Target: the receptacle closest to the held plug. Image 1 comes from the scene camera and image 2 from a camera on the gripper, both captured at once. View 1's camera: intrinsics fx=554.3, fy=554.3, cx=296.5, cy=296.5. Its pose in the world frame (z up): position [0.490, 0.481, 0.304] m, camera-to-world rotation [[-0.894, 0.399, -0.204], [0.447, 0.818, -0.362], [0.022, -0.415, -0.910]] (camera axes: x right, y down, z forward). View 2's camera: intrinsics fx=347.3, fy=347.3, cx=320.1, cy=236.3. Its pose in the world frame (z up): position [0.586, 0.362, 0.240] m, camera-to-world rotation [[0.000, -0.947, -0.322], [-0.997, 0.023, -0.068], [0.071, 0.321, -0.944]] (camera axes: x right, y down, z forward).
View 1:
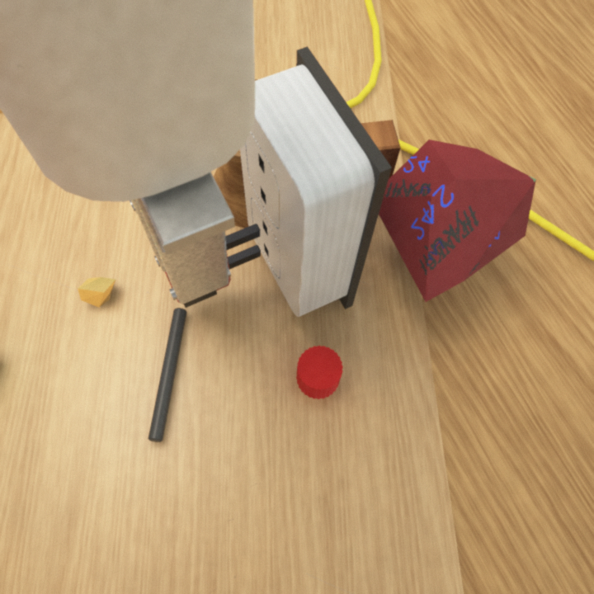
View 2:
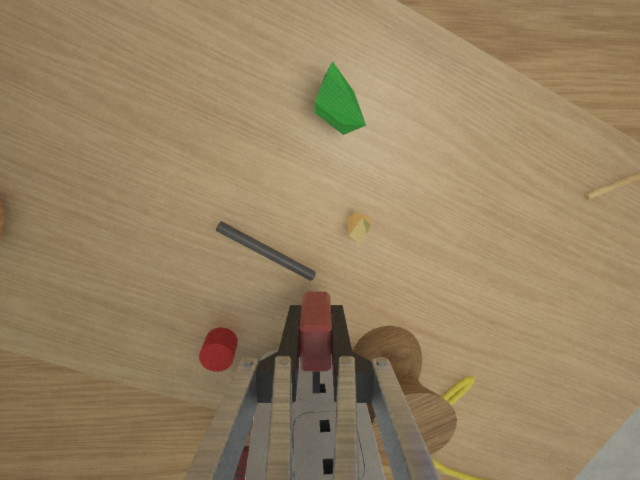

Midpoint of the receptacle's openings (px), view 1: [265, 239]
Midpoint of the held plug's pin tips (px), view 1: [259, 240]
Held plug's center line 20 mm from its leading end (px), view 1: [221, 256]
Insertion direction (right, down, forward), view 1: [0.89, -0.40, 0.20]
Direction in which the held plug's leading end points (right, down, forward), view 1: [0.89, -0.40, 0.20]
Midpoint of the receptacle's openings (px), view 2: [319, 375]
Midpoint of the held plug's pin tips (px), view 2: [316, 376]
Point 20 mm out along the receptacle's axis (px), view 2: [319, 347]
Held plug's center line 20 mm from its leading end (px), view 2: [316, 348]
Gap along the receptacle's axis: 4.4 mm
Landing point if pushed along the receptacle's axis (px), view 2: [316, 382]
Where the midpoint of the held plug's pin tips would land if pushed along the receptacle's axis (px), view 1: [267, 236]

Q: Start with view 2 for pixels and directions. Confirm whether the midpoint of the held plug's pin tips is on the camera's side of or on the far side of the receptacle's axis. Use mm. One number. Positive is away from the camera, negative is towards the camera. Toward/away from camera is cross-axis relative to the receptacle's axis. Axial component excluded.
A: -6.3

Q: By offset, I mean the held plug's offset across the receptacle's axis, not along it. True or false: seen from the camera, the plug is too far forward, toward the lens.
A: True

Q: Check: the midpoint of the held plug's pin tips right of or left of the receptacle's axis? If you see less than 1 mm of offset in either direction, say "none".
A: Left

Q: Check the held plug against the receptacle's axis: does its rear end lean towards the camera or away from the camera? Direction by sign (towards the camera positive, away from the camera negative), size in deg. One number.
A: 0.0

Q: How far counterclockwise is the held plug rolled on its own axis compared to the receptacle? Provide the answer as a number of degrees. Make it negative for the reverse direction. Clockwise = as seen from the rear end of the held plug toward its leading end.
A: -4.1
